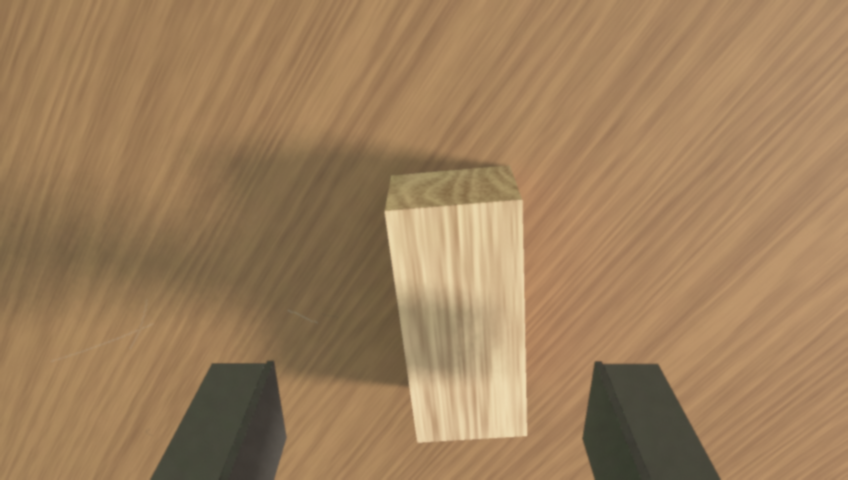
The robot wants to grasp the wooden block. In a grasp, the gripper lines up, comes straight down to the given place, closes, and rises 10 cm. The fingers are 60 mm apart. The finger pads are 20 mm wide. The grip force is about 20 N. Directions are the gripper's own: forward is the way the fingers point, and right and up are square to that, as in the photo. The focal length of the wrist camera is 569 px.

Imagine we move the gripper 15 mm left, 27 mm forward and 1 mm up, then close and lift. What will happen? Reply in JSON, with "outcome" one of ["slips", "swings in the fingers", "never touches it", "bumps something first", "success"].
{"outcome": "bumps something first"}

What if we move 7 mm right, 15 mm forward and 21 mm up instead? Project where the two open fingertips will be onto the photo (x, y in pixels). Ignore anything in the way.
(319, 269) and (616, 269)
